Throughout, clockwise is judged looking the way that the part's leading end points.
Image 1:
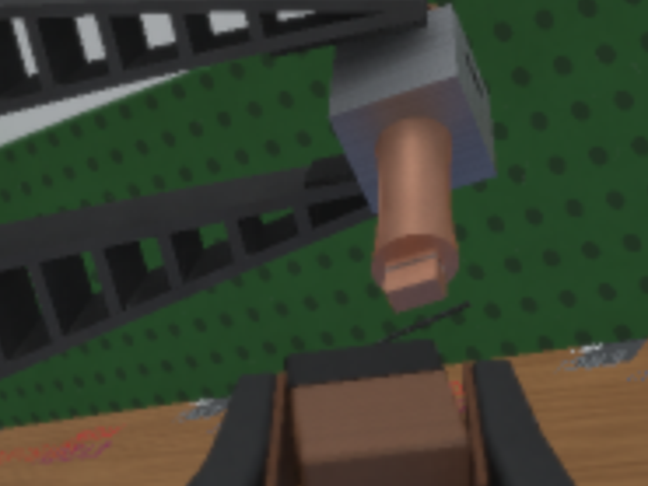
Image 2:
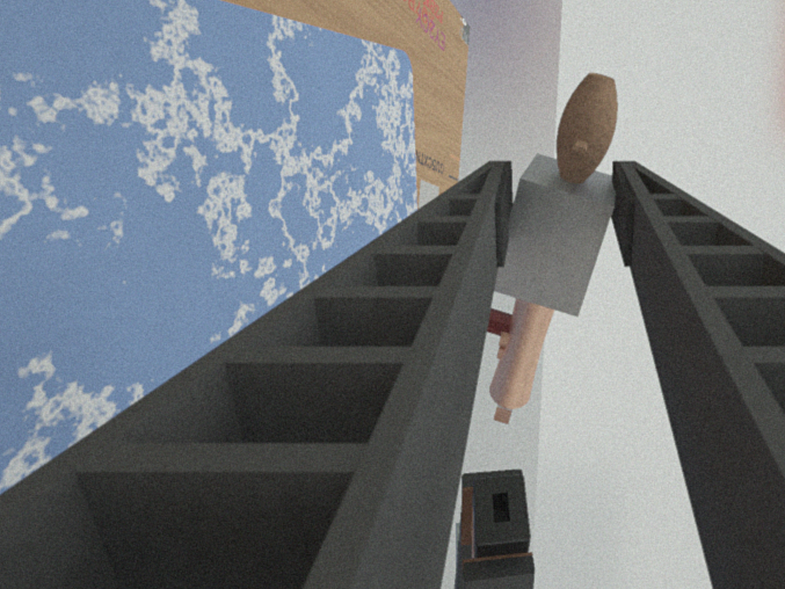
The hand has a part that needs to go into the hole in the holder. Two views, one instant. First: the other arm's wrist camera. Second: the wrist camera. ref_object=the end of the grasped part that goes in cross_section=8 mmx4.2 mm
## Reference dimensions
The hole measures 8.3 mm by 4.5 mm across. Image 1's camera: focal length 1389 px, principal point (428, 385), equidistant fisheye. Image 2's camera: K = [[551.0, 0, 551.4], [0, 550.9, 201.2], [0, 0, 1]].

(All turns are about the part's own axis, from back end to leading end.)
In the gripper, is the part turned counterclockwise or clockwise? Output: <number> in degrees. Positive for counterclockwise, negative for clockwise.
-8
